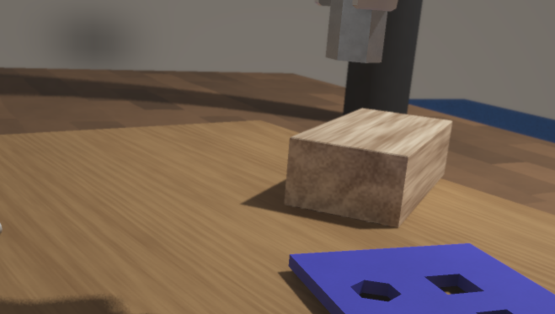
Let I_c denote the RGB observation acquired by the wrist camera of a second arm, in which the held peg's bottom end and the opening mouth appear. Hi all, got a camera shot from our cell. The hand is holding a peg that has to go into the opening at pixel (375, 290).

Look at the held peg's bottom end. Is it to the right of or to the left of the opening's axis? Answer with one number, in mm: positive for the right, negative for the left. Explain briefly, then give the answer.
Bottom at [353, 59], opening at [375, 290]
Gap along the axis ≈ 82.1 mm
Pushed straight in, it lands at [328, 285]
Its miss has a component of 47.6 px to the left
Scale that way ≈ 2.74 px/mm
Offset = 47.6 / 2.74 = 17.4 mm
Answer: -17.4
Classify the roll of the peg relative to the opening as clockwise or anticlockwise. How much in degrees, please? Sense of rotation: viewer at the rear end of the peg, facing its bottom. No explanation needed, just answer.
0 degrees
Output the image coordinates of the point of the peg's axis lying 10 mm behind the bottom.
[356, 28]
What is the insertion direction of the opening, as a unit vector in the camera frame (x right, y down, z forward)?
[-0.08, 0.95, 0.29]
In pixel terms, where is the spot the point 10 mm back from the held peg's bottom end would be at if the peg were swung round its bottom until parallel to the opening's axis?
[356, 28]
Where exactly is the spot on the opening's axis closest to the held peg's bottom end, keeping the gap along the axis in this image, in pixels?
[405, 64]
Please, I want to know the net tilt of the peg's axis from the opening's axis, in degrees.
0
